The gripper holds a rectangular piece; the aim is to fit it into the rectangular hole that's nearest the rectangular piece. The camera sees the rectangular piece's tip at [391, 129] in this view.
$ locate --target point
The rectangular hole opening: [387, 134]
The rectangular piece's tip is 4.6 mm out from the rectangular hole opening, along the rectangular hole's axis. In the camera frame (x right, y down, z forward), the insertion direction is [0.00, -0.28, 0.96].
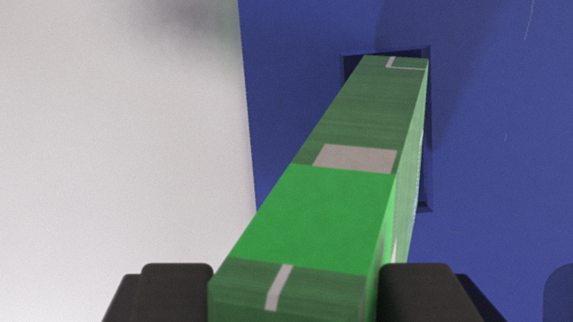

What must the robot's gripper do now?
Tilt the rectangular piece's back end 18° right, pivoting on its tip. Turn it 5° counterclockwise, as seen from its back end. Shift the rectangular piece 2.5 mm down in the image. Then guide it straight in.
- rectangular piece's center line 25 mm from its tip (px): [378, 167]
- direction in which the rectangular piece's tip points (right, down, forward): [0.30, -0.28, 0.91]
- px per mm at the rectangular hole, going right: 4.4
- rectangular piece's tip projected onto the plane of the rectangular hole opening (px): [387, 124]
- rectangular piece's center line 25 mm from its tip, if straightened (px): [419, 167]
